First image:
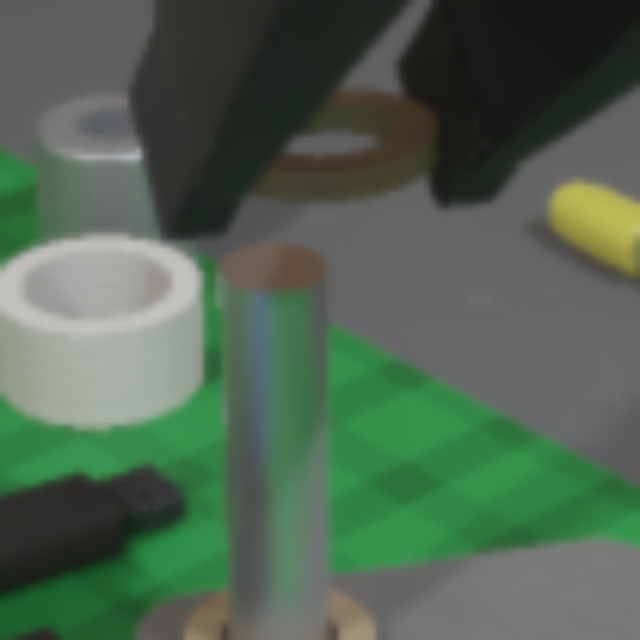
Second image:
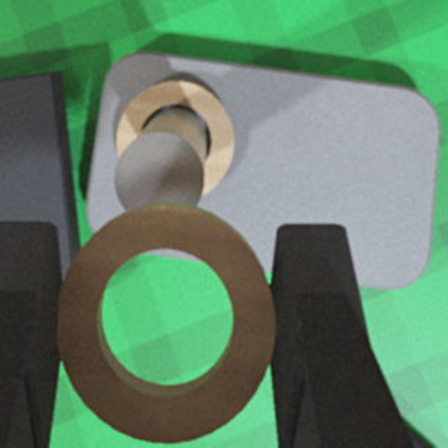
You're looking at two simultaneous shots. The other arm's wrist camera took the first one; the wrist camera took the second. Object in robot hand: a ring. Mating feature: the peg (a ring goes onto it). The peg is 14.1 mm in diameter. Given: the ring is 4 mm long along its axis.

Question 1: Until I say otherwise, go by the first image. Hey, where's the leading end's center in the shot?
[327, 159]

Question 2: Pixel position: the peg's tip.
[273, 268]

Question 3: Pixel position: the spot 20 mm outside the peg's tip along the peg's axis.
[271, 126]

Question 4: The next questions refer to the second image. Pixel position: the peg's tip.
[159, 178]

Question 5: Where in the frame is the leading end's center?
[167, 312]

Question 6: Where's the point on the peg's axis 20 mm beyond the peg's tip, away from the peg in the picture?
[149, 201]

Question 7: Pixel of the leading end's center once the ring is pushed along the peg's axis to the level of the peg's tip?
[174, 269]

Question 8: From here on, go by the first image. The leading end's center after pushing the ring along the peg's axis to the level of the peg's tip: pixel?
[327, 310]

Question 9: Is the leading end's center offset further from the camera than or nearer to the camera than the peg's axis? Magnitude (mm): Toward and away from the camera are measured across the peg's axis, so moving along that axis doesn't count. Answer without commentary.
nearer, 11.6 mm

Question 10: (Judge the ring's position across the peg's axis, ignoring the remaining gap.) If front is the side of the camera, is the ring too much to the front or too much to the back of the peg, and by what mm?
Too much to the front, 11.6 mm.

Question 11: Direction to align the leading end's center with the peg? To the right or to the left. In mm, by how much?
left, 6.8 mm

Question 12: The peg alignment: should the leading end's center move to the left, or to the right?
left
